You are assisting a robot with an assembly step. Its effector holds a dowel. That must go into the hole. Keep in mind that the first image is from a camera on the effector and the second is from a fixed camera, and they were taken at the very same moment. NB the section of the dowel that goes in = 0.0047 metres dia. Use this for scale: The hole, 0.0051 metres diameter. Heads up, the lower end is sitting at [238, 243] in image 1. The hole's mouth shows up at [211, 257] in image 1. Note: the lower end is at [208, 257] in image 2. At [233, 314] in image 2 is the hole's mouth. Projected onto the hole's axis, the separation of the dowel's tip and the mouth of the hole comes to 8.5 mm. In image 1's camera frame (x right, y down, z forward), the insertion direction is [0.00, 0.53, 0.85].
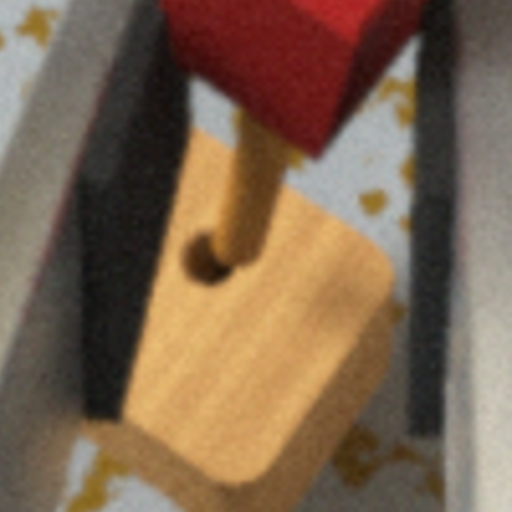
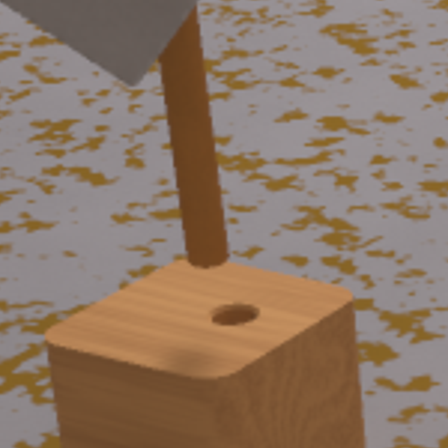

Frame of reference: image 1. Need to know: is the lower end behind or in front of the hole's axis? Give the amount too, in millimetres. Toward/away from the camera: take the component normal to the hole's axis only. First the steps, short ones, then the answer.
Image 1: lower end at [238, 243], hole at [211, 257]
Image 2: lower end at [208, 257], hole at [233, 314]
Let g be the gap along the axis, d the offset away from image 1's camera, and s the offset to the right in image 1
s ≈ 2.6 mm
In image 1 it looks 0.8 mm out along the axis: 0.35 g + 0.94 d - 0.02 s = 0.8
In image 2 it looks 6.7 mm out along the axis: 0.92 g + 0.04 d - 0.4 s = 6.7
Solving: g = 8.5 mm, d = -2.3 mm
Answer: in front, 2.3 mm
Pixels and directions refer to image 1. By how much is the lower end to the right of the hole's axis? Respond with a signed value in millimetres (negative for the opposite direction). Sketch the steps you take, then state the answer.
Lower end at [238, 243], hole at [211, 257]
Gap along the axis ≈ 8.5 mm
Pushed straight in, it lands at [243, 276]
Its miss has a component of 28.5 px to the right
Scale that way ≈ 10.8 px/mm
Offset = 28.5 / 10.8 = 2.6 mm
Answer: 2.6
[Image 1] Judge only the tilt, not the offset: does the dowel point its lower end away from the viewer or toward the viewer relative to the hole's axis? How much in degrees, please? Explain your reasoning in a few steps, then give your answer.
Lower end at [238, 243]
30 mm back along its center line: [274, 104]
If it were straight, that would be at [218, 101]
The difference has a component of 11.2 px toward the viewer
At about 11.96 px/mm, that's 11.2 / 11.96 = 0.9 mm
Its rear end leans asin(0.9 / 30) = 2° that way, so its lower end points away from the viewer
Answer: away, 2°
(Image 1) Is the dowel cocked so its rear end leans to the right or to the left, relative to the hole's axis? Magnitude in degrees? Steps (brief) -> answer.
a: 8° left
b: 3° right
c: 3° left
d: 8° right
Lower end at [238, 243]
30 mm back along its center line: [274, 104]
If it were straight, that would be at [218, 101]
The difference has a component of 55.4 px to the right
At about 13.13 px/mm, that's 55.4 / 13.13 = 4.2 mm
Its rear end leans asin(4.2 / 30) = 8° that way, so its lower end points to the left
Answer: d
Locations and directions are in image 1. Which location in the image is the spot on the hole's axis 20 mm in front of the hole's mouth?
[196, 174]
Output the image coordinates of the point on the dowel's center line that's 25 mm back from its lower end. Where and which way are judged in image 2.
[181, 57]
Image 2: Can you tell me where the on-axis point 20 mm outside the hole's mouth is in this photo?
[215, 152]
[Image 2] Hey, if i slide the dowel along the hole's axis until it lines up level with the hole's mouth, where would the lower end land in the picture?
[216, 325]
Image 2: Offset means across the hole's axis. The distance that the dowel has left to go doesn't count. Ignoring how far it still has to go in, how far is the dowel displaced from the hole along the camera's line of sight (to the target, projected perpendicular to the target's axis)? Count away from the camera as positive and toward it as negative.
-2.8 mm
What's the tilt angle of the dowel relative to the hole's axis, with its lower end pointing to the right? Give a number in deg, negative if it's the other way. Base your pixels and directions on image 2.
1
